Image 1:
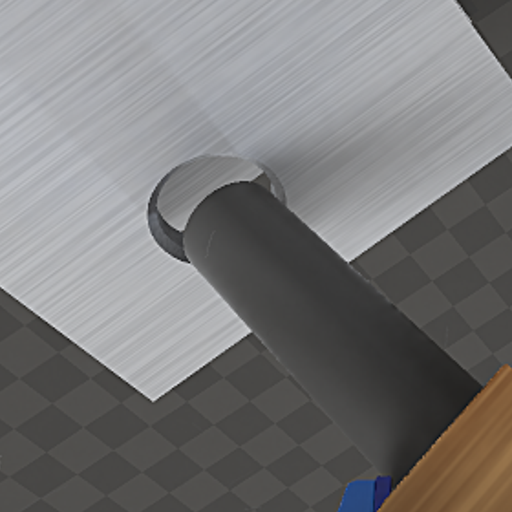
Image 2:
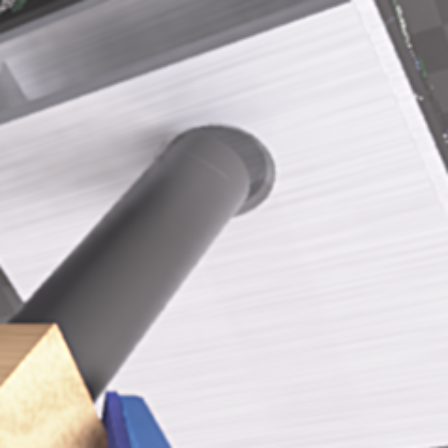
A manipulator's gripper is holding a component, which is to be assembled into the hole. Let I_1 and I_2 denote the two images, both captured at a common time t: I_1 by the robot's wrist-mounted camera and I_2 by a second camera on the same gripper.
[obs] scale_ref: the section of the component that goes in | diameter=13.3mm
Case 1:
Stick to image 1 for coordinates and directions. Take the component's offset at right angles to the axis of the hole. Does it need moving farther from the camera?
No.

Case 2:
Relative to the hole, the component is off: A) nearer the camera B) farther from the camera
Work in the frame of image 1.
B

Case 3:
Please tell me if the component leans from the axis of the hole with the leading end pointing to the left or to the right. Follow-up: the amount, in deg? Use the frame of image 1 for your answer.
21° left

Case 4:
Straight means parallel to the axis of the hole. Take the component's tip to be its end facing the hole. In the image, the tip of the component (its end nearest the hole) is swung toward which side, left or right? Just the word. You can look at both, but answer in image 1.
left
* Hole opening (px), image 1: (218, 211)
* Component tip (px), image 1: (231, 227)
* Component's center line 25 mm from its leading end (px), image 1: (336, 333)
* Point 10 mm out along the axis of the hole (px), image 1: (227, 257)
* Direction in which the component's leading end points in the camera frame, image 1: [-0.61, -0.41, 0.68]
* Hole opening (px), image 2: (213, 172)
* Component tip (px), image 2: (204, 174)
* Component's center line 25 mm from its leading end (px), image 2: (127, 267)
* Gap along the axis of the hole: 2.5 mm
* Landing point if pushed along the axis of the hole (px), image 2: (205, 164)
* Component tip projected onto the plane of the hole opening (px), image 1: (229, 216)

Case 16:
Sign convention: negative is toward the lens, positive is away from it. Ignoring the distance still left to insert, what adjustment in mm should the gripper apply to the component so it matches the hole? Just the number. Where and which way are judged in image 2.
1.3

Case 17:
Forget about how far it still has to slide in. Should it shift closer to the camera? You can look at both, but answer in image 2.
No
